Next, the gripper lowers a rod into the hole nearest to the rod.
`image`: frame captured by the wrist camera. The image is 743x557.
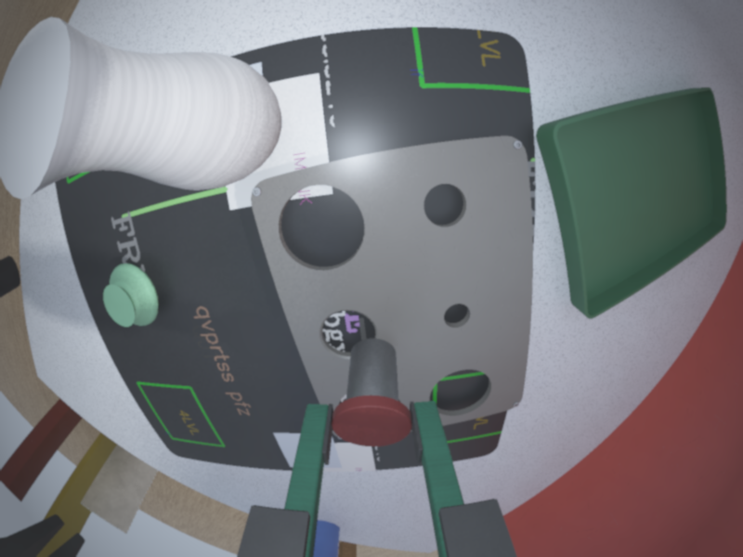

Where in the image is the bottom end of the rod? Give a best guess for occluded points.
(373, 353)
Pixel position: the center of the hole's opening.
(348, 335)
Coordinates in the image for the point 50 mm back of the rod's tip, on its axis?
(371, 419)
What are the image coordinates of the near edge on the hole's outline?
(349, 311)
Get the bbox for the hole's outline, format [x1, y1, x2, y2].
[321, 311, 375, 357]
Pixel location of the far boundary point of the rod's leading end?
(372, 367)
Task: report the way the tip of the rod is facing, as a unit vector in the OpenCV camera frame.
[0.02, -0.50, 0.86]
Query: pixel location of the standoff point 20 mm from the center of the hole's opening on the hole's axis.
(346, 354)
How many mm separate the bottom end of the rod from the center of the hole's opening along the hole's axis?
2.1 mm
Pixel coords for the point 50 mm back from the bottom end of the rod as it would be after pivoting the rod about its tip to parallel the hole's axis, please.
(374, 411)
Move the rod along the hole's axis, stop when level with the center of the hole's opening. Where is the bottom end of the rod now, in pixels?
(373, 351)
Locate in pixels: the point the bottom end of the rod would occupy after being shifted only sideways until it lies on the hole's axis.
(348, 337)
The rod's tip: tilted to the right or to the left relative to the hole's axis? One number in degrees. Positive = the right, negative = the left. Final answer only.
1
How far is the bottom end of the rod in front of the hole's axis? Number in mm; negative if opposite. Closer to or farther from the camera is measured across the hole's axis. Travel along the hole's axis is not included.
-11.3
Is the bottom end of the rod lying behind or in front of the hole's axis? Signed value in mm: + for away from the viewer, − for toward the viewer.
11.3
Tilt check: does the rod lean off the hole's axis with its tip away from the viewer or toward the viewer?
toward
